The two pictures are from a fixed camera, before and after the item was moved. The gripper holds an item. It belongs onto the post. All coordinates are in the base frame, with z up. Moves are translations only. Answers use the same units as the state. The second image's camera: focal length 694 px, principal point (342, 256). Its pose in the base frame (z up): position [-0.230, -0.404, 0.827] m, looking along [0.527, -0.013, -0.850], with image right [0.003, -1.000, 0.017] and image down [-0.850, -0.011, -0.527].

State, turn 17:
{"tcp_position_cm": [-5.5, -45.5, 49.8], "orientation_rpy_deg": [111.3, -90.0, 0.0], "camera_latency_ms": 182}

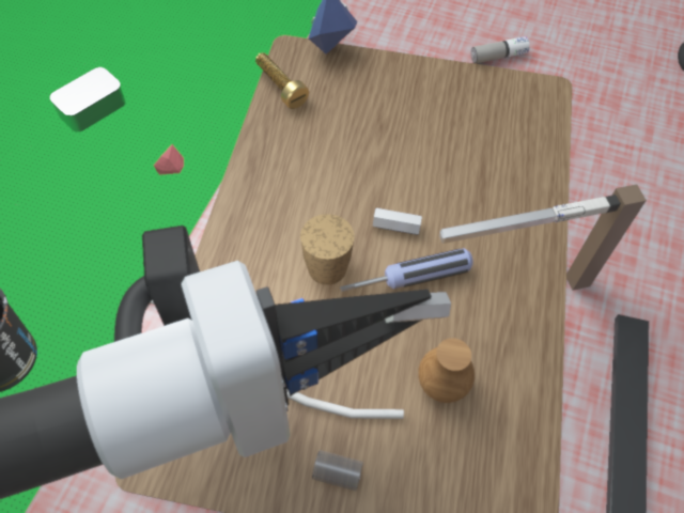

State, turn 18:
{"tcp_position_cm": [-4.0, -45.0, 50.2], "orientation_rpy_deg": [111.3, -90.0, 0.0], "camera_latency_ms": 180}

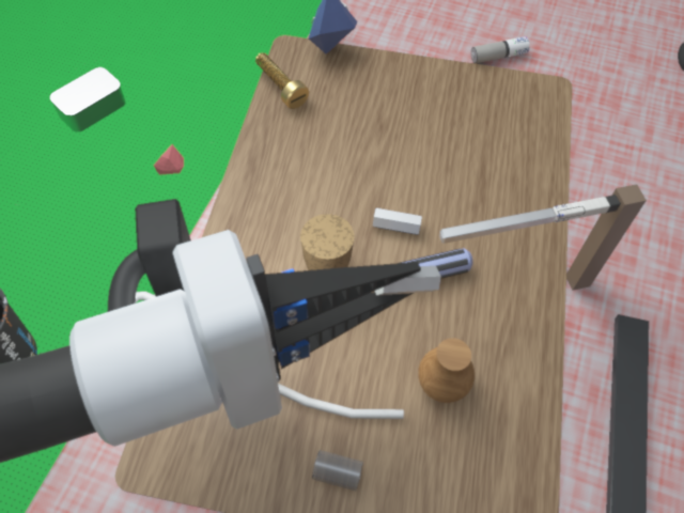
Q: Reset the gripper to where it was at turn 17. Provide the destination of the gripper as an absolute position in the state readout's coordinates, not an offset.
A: [-5.5, -45.5, 49.8]

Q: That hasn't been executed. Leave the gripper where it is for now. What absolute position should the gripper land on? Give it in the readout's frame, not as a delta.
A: [-4.0, -45.0, 50.2]
